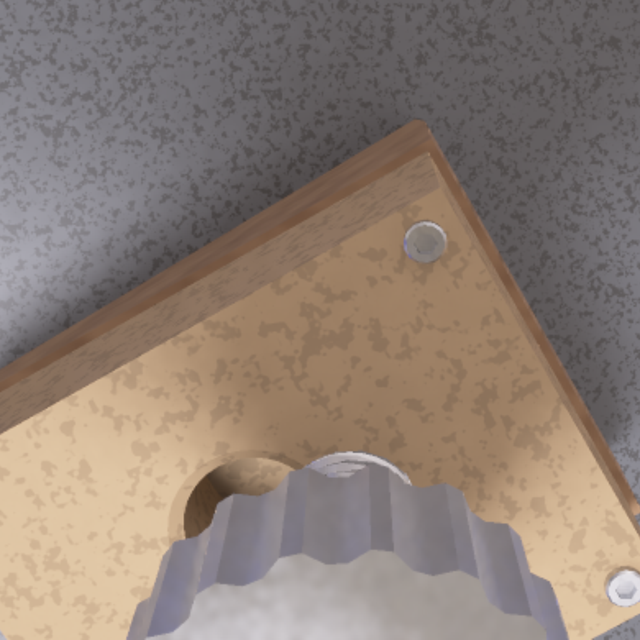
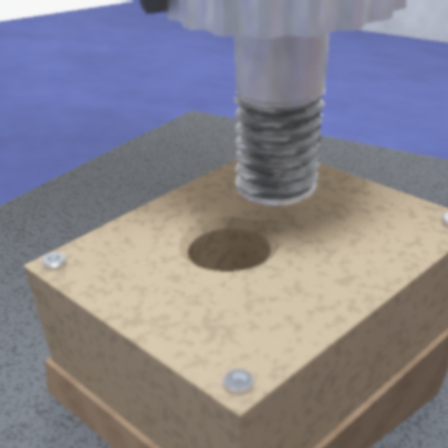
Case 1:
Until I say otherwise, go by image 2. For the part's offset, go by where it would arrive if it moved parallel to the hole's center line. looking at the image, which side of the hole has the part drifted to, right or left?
right
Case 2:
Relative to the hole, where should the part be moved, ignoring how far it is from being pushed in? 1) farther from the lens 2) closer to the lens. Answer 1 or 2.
2
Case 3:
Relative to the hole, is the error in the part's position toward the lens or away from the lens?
Away from the lens
